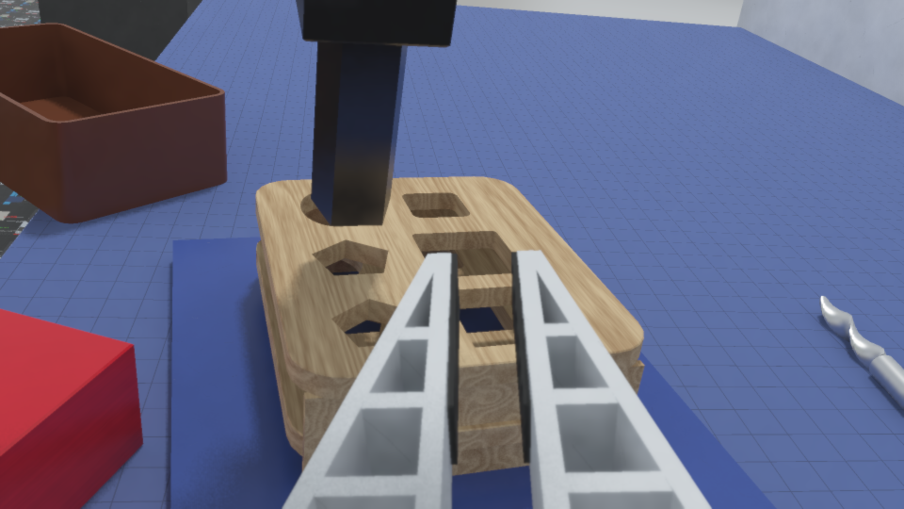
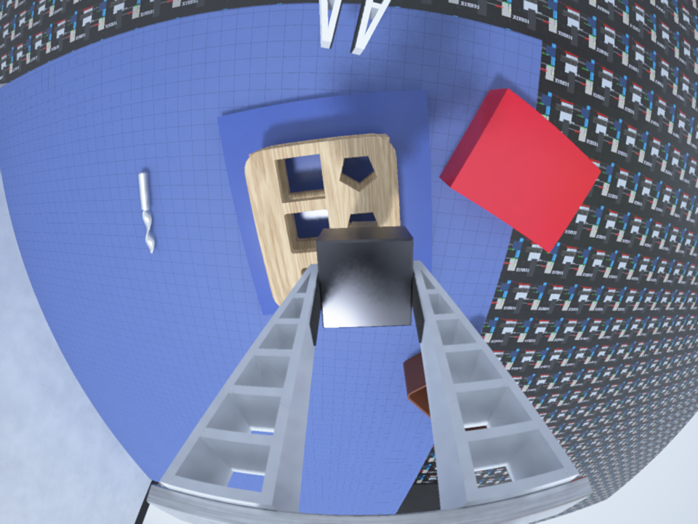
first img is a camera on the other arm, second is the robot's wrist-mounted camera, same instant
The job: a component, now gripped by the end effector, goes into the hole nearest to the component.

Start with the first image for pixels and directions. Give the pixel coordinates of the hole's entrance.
(352, 258)
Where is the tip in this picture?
(352, 205)
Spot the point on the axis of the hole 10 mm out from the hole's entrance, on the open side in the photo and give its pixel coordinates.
(354, 233)
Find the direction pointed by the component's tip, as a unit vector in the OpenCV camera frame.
[-0.14, 0.79, 0.60]
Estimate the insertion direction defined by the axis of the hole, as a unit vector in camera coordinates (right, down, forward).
[-0.10, 0.89, 0.45]
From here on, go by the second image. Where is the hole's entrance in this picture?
(362, 227)
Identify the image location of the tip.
(364, 237)
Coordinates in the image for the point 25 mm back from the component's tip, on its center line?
(364, 245)
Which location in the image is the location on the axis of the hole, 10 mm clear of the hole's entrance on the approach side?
(363, 232)
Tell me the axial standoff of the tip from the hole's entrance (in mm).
20
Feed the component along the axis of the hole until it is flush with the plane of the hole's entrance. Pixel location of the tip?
(364, 227)
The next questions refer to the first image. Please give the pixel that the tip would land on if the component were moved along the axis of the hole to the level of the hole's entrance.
(350, 258)
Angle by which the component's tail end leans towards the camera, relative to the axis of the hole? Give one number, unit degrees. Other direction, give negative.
+10
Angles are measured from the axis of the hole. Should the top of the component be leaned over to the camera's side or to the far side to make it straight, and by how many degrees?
To the far side, 10 degrees.
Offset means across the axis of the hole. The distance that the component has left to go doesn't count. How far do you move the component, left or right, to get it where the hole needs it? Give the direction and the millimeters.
1 mm right
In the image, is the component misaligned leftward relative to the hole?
Yes
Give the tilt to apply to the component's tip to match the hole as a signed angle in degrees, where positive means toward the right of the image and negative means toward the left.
+2°
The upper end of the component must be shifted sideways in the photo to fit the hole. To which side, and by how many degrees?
Left, 2°
